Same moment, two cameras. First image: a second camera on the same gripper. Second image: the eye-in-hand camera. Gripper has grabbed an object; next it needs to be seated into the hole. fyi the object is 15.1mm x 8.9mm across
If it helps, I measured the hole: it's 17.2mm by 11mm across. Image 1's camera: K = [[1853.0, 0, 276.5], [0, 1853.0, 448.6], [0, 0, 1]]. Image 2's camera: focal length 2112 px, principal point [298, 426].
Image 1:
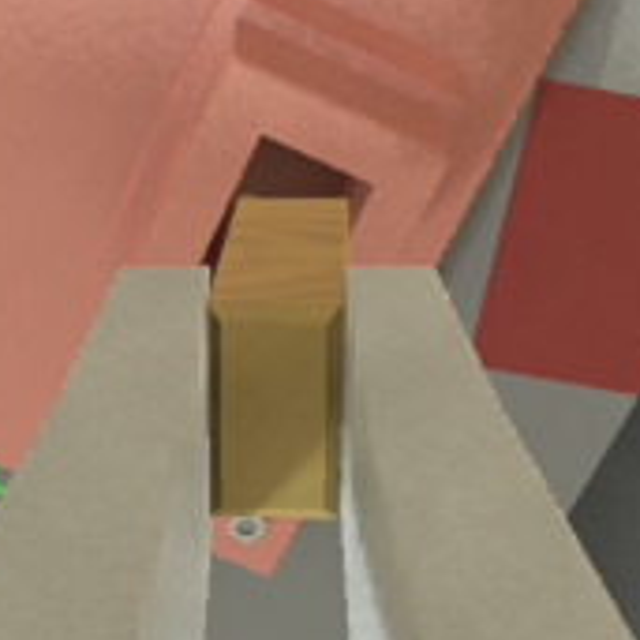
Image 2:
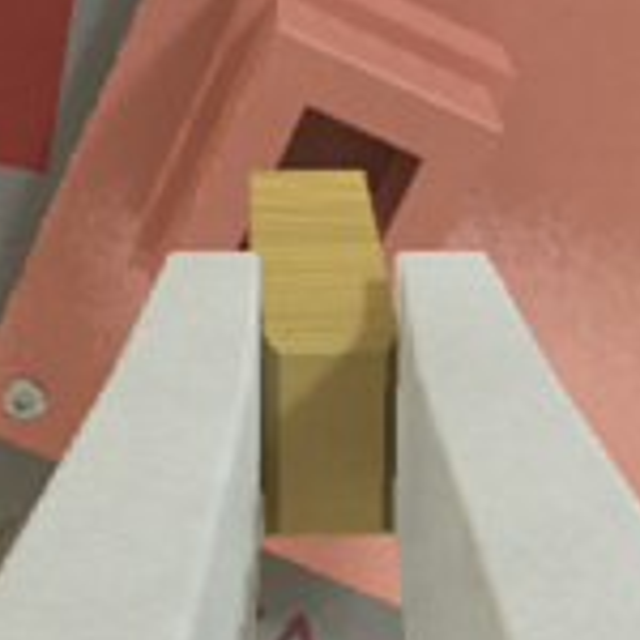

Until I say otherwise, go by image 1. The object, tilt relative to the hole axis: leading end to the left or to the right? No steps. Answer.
right
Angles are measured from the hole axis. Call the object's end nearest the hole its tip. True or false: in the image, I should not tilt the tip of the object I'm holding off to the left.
False
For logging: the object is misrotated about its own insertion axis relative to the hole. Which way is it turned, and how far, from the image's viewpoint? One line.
counterclockwise 25.1 degrees
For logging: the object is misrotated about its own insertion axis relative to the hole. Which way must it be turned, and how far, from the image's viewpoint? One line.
clockwise 25.1 degrees
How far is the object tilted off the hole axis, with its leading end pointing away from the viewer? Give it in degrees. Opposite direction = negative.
+5.0
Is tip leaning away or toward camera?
away
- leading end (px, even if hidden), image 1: [293, 284]
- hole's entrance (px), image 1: [276, 244]
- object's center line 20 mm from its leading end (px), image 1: [282, 355]
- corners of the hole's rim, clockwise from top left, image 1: [261, 133], [375, 185], [291, 350], [180, 302]
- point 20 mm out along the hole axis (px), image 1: [275, 327]
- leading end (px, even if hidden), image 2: [305, 255]
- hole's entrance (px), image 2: [321, 221]
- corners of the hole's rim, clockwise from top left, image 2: [306, 103], [424, 158], [336, 333], [221, 282]
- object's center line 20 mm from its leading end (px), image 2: [319, 357]
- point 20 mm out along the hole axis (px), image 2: [325, 292]
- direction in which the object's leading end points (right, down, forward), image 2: [-0.05, -0.44, 0.90]
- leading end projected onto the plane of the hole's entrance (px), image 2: [304, 221]
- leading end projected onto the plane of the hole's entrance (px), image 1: [293, 244]
